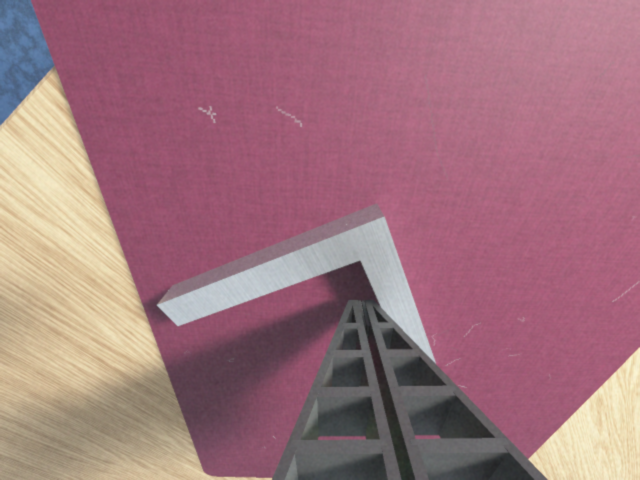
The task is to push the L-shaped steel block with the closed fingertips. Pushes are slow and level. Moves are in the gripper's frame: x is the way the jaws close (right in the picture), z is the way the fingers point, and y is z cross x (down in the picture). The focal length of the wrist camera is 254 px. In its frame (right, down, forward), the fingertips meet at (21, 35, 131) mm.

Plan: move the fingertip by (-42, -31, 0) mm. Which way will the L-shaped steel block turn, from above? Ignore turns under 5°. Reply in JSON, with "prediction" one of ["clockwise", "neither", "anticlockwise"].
{"prediction": "neither"}

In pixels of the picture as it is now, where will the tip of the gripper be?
(272, 258)

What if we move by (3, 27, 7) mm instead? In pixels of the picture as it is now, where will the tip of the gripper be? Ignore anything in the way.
(361, 332)
